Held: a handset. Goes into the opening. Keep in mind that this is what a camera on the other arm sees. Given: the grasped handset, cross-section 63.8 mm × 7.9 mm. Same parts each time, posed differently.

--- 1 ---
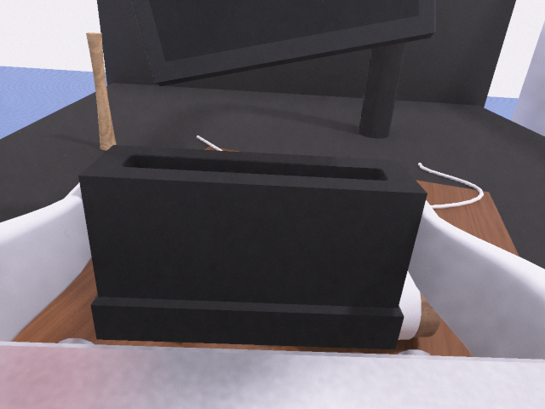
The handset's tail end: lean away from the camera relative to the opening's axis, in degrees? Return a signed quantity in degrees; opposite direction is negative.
0
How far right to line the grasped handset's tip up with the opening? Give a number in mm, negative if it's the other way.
-6.8
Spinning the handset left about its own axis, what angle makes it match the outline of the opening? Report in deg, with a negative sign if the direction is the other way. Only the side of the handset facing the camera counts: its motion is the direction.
0
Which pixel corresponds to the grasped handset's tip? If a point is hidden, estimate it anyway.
(292, 61)
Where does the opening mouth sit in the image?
(257, 167)

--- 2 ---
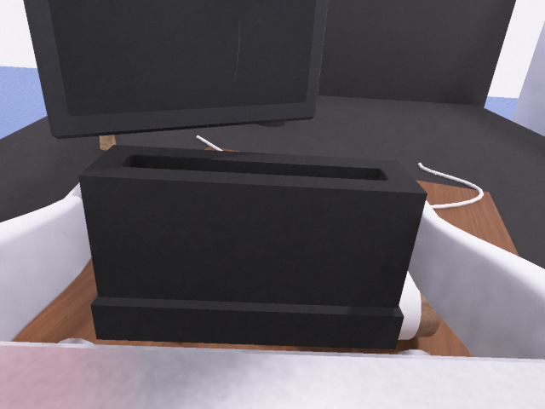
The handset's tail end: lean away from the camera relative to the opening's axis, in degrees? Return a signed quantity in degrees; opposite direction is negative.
-2
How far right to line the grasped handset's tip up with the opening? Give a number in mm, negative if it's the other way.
14.7
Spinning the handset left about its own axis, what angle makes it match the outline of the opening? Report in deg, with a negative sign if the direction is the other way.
25
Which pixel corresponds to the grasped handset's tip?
(198, 124)
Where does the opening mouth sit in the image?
(257, 167)

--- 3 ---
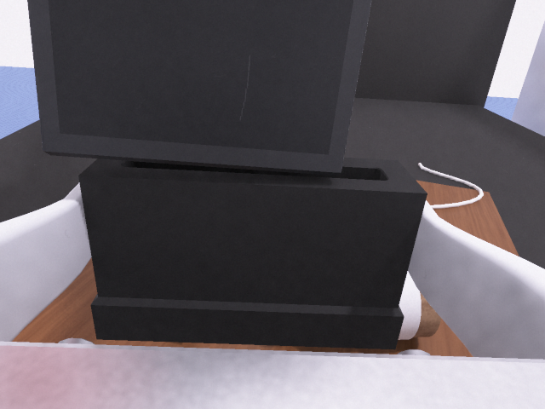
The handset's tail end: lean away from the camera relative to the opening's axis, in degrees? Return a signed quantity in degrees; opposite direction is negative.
5
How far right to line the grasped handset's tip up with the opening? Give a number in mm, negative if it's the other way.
13.3
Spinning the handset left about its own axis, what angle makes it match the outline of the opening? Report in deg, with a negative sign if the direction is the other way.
5
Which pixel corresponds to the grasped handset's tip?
(200, 162)
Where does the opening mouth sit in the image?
(257, 167)
